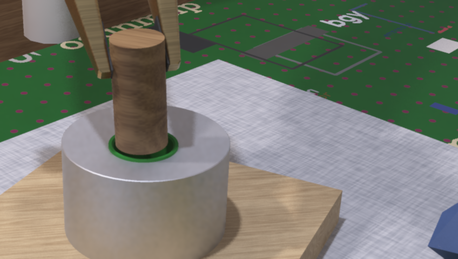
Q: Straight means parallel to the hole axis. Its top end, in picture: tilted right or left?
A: left
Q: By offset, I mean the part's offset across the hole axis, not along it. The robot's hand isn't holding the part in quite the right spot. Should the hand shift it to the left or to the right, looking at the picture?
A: It should shift it to the right.
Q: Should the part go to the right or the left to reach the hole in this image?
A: The right
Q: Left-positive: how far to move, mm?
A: -1 mm
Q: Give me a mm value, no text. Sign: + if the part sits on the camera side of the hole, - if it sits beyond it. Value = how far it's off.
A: 5
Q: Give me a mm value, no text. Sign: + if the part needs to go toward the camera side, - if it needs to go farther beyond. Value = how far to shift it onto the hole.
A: -5
